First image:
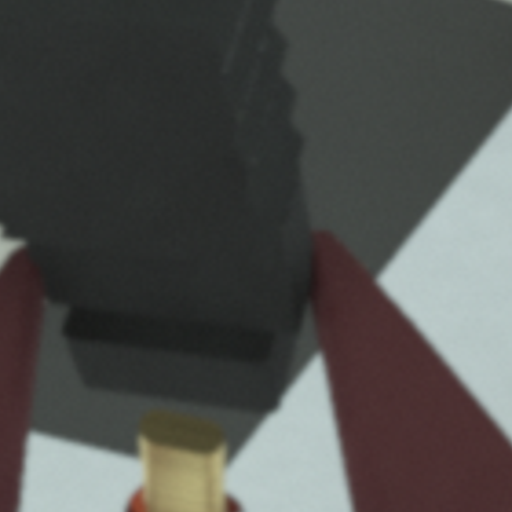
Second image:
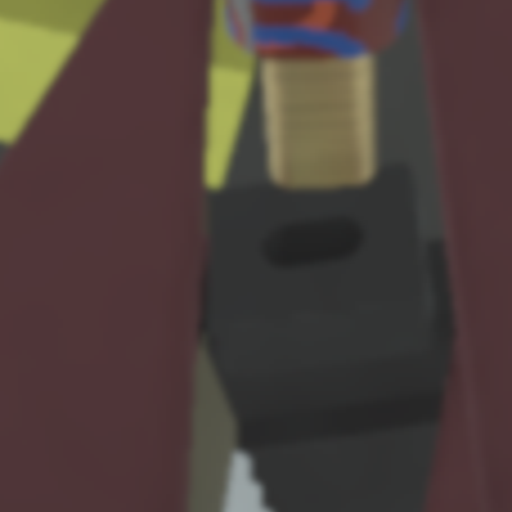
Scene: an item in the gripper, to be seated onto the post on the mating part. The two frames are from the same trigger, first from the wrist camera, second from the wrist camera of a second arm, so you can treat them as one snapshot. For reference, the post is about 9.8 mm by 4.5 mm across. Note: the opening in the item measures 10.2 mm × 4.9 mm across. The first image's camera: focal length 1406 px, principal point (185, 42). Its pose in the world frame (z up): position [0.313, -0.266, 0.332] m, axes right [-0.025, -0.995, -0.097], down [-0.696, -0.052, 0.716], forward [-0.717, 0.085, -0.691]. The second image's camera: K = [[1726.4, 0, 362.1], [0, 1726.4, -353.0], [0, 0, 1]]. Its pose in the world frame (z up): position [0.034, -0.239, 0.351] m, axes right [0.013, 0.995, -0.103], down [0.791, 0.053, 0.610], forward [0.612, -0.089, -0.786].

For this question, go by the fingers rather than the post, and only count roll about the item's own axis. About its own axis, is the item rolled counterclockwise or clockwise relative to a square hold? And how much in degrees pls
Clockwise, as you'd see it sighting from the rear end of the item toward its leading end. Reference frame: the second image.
17.5° clockwise
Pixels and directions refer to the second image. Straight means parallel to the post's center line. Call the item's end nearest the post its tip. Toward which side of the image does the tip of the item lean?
Left
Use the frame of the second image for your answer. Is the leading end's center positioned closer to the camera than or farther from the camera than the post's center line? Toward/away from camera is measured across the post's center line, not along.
Farther
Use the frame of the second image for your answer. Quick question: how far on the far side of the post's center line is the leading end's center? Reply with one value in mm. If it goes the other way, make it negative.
+2.5
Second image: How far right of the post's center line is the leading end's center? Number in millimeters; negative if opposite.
-1.4
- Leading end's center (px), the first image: (196, 336)
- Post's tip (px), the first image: (181, 432)
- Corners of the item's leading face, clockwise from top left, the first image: (123, 264), (311, 286), (279, 417), (78, 388)
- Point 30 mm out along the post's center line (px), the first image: (173, 275)
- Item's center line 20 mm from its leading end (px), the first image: (161, 215)
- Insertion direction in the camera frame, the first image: [0.02, 0.70, 0.71]
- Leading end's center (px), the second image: (312, 242)
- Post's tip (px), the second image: (323, 165)
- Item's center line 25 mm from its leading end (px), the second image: (354, 371)
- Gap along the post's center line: 16.1 mm
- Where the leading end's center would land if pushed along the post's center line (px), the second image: (307, 143)
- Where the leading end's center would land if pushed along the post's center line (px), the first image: (199, 415)
